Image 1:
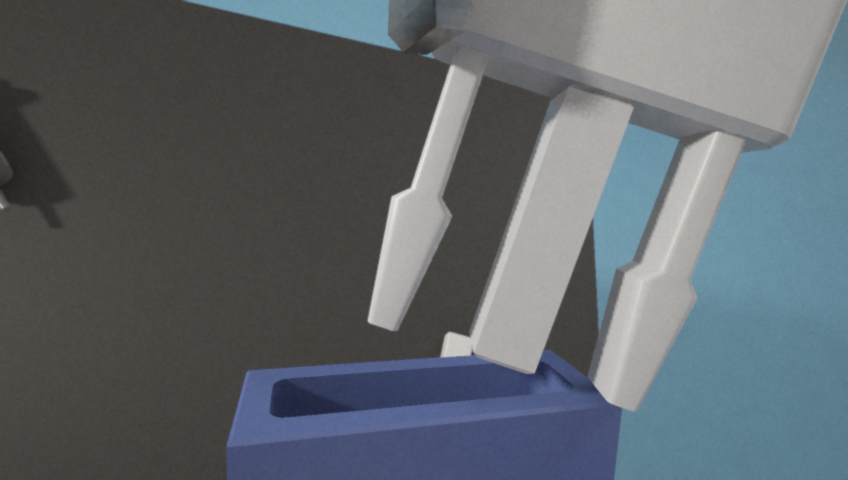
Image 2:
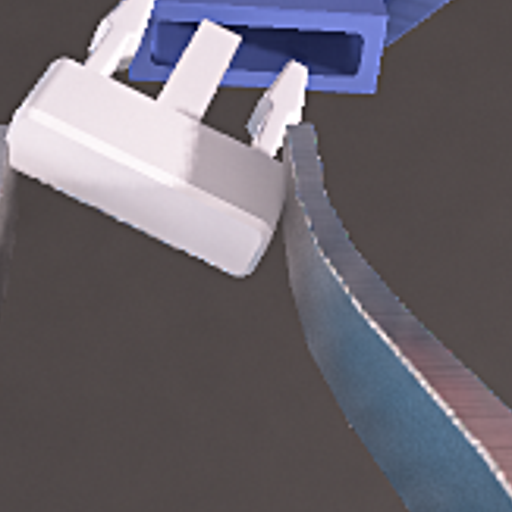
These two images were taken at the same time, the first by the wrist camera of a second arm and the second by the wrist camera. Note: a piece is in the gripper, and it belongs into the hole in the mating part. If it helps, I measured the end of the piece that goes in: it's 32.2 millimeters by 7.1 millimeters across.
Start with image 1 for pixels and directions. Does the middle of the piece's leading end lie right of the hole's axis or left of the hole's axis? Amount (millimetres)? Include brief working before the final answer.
Leading end at (498,355), hole at (427,384)
Gap along the axis ≈ 4.2 mm
Pushed straight in, it lands at (495,391)
Its miss has a component of 68.8 px right
Scale that way ≈ 9.04 px/mm
Offset = 68.8 / 9.04 = 7.6 mm
=> 7.6 mm right
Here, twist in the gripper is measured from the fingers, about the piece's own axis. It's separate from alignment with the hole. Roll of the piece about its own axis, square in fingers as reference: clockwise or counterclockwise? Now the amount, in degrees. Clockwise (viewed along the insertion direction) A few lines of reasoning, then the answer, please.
Across its leading end, its midline runs from (372,313) to (624,397)
Square in the fingers, that would run from (373,330) to (598,374)
So it's rolled about 21° clockwise
=> 21° clockwise
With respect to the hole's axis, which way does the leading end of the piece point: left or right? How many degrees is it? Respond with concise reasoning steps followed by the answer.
Leading end at (498,355)
30 mm back along its center line: (595,85)
If it were straight, that would be at (517,67)
The difference has a component of 82.6 px right
At about 10.22 px/mm, that's 82.6 / 10.22 = 8.1 mm
Its tail end leans asin(8.1 / 30) = 16° that way, so its leading end points left
=> 16° left
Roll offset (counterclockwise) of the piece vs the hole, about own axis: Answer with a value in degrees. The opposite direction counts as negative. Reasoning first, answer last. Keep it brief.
Across its leading end, its midline runs from (372,313) to (624,397)
Matched to the hole, that would run from (371,326) to (604,379)
So it's rolled about 17° clockwise
=> -17
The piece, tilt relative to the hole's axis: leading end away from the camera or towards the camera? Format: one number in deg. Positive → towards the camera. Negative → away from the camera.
4
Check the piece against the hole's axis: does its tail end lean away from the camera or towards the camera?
away
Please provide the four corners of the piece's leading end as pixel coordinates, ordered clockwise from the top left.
(376,304), (612,383), (639,413), (366,322)
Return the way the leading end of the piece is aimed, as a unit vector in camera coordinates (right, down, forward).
[-0.31, 0.94, 0.11]
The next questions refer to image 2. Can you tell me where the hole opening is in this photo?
(257,49)
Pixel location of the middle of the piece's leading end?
(215,44)
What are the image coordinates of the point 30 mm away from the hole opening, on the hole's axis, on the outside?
(270,157)
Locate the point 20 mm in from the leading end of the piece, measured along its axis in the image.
(181,106)
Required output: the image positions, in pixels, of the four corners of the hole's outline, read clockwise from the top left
(153,20), (365,33), (357,77), (149,65)
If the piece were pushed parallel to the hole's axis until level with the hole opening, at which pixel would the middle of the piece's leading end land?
(214,31)
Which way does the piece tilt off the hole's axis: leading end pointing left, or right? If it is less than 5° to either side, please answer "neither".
right
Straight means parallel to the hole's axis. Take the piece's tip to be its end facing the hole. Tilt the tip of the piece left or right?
Left
